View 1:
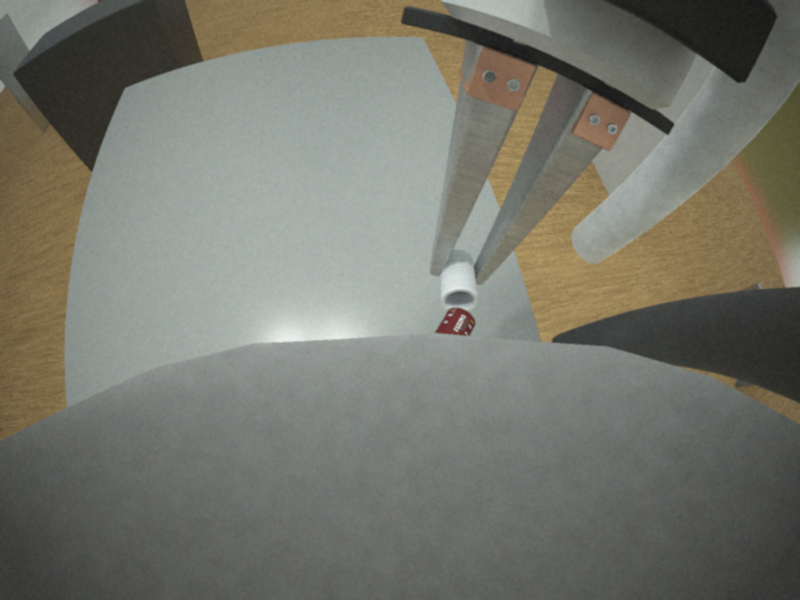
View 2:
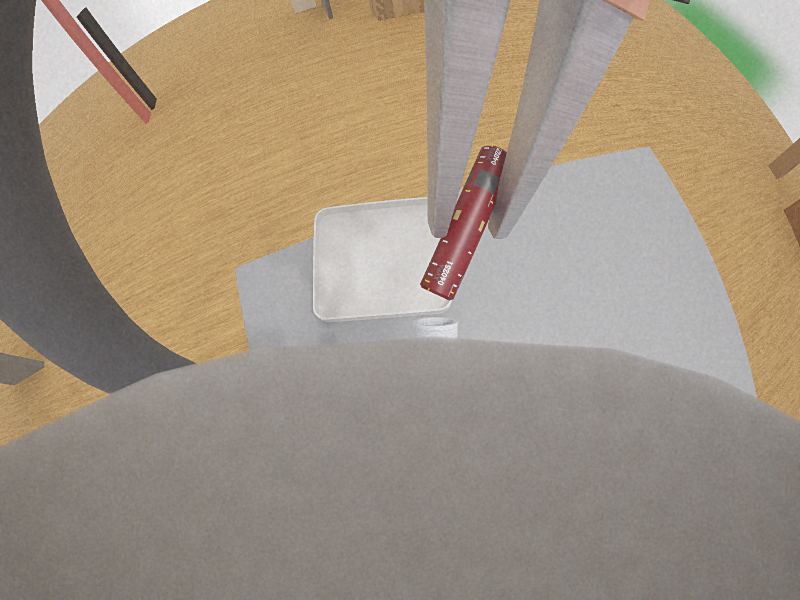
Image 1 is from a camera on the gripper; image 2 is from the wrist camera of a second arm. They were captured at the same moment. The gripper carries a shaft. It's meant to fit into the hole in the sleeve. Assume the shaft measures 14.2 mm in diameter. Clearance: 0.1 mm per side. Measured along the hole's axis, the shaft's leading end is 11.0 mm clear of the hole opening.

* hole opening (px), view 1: (459, 301)
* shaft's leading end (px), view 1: (461, 317)
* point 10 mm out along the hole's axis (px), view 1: (460, 317)
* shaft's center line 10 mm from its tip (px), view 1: (452, 333)
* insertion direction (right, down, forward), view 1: [0.07, -0.76, 0.65]
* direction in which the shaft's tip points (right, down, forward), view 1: [0.49, -0.67, 0.55]
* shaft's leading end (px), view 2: (435, 294)
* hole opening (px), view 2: (435, 321)
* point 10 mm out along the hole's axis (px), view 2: (435, 296)
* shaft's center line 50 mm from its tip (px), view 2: (486, 180)
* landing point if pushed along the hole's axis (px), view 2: (435, 322)
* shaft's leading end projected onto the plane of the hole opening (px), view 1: (460, 298)
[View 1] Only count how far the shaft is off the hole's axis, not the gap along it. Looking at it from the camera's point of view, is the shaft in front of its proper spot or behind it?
front
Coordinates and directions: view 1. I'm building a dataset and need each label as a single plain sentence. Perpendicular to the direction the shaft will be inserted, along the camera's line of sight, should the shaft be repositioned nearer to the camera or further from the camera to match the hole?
It should be repositioned further from the camera.
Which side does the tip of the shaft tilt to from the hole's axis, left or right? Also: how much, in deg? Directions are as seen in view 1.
right, 26 deg
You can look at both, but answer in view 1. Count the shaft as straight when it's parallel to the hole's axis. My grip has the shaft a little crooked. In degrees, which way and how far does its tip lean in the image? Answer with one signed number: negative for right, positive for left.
-26°
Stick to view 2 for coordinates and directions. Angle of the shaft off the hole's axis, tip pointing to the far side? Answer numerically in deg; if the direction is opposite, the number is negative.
-7
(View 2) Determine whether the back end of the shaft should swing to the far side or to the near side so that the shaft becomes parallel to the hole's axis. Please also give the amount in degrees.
near side, 7 deg
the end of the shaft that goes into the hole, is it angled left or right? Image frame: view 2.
left
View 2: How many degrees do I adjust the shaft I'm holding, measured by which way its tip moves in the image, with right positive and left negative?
25°
